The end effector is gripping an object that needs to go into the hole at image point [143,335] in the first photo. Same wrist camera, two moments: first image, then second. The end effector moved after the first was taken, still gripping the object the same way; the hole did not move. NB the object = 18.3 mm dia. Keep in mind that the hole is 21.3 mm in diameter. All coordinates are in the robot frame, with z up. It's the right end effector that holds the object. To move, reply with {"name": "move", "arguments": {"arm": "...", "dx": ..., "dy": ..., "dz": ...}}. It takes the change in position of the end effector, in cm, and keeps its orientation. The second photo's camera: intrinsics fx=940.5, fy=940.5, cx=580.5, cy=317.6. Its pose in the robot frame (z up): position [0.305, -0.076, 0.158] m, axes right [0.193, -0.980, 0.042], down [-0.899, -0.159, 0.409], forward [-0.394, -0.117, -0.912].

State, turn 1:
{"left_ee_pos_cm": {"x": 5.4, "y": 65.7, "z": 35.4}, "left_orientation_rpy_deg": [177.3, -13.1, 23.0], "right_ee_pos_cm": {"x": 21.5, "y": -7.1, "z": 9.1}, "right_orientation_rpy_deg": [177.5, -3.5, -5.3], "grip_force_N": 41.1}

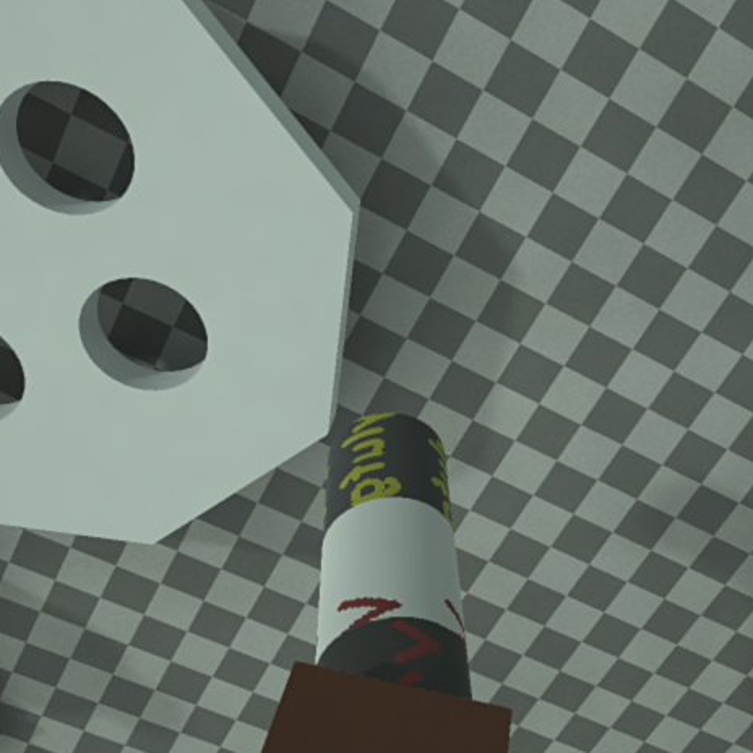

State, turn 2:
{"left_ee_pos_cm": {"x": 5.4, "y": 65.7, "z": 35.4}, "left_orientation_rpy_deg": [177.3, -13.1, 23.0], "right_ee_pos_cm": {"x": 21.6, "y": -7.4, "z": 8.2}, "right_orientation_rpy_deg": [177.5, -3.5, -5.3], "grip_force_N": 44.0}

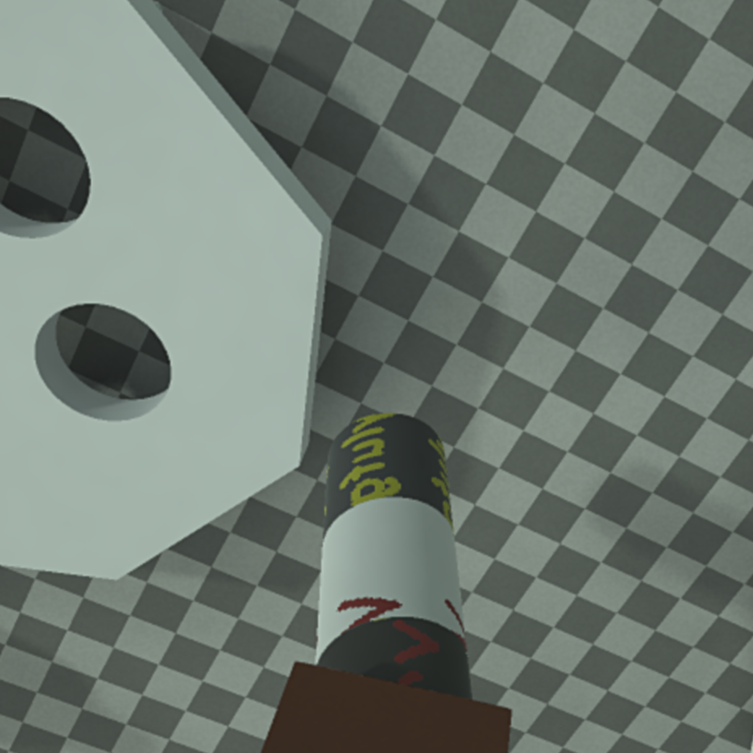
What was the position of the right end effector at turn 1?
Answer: {"x": 21.5, "y": -7.1, "z": 9.1}

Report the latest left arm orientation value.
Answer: [177.3, -13.1, 23.0]

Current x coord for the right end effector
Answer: 21.6 cm
